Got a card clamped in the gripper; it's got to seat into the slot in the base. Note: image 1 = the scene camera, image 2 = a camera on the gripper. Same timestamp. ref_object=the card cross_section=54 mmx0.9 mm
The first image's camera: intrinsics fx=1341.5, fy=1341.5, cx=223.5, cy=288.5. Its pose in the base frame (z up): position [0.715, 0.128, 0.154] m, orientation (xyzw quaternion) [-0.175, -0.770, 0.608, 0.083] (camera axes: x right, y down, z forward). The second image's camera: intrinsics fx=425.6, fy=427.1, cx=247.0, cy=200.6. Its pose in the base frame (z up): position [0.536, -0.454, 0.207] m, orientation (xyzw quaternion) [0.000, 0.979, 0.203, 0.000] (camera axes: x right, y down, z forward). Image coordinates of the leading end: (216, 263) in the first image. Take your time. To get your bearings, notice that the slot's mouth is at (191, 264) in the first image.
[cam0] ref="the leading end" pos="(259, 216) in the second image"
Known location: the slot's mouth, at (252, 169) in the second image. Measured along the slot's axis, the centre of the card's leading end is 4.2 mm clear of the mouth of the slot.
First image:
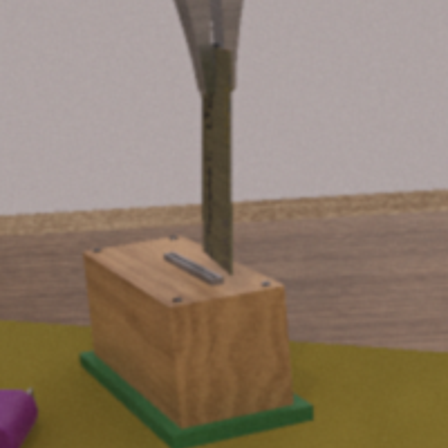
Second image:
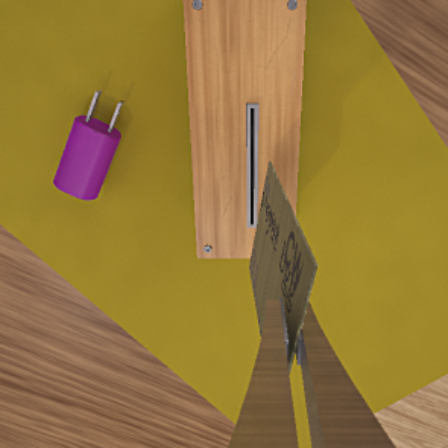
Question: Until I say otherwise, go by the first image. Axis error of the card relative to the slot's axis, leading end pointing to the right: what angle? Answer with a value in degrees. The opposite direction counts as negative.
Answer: -5
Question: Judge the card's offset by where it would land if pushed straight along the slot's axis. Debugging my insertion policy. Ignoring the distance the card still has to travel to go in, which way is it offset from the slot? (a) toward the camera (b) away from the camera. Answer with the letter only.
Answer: a
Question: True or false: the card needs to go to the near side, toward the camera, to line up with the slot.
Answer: False
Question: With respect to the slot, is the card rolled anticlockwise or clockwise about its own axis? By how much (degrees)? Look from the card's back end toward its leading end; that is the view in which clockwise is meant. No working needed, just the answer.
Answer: 9 deg clockwise
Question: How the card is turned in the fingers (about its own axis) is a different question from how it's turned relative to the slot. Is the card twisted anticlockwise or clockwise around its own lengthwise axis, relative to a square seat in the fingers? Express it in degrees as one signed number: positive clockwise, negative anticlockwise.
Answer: +9
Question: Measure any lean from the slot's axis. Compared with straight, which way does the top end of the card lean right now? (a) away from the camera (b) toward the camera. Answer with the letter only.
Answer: a
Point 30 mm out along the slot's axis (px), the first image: (185, 194)
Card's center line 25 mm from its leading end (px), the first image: (216, 201)
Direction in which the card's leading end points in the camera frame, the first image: [0.01, 0.98, 0.21]
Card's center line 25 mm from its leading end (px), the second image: (266, 242)
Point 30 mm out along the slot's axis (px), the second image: (253, 195)
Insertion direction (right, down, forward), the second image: [0.00, -0.40, 0.92]
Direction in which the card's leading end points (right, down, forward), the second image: [-0.09, -0.39, 0.92]
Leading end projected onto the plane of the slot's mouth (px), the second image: (259, 212)
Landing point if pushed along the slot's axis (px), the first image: (217, 273)
